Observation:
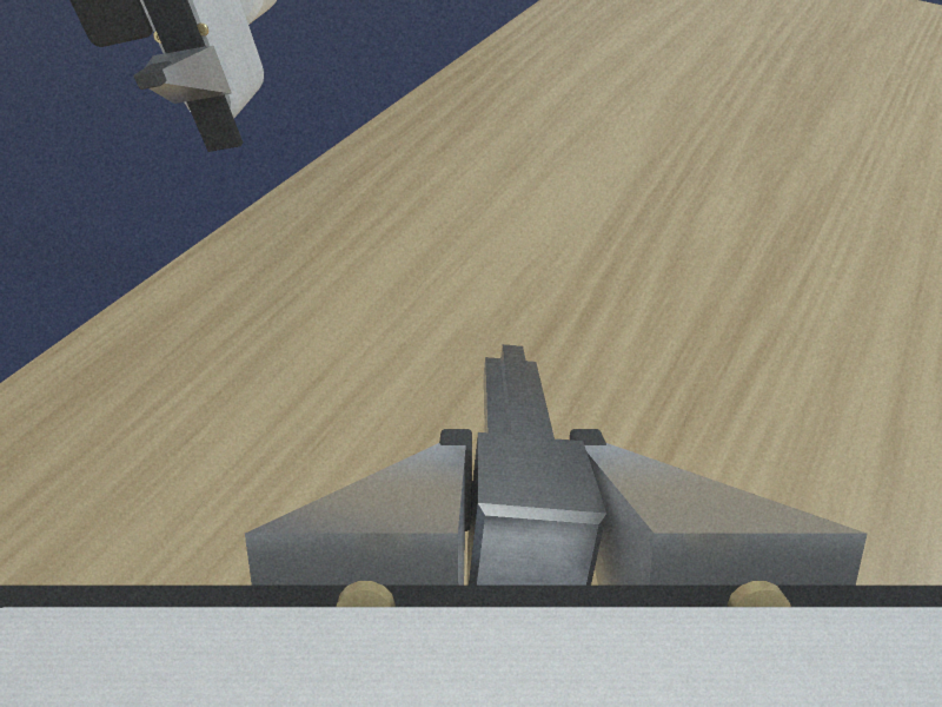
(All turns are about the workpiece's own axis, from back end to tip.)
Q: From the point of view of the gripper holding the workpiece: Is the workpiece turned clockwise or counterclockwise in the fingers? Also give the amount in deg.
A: Clockwise, 5.5°
